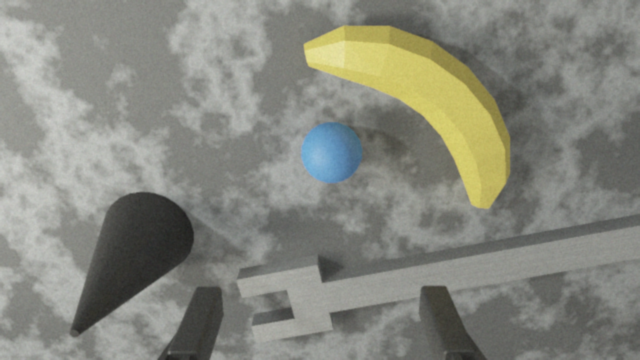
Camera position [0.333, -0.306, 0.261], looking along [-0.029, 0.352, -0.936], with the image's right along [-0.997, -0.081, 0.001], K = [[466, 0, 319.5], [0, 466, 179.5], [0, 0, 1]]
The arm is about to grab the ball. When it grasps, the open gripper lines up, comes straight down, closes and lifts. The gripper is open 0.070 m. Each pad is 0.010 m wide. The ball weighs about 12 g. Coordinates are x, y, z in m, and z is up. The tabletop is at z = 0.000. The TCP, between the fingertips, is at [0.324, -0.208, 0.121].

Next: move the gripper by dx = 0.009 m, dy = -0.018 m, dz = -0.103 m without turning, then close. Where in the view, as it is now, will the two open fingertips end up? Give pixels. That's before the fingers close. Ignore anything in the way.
[242, 160] and [370, 159]

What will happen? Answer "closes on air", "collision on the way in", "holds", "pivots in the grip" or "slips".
holds
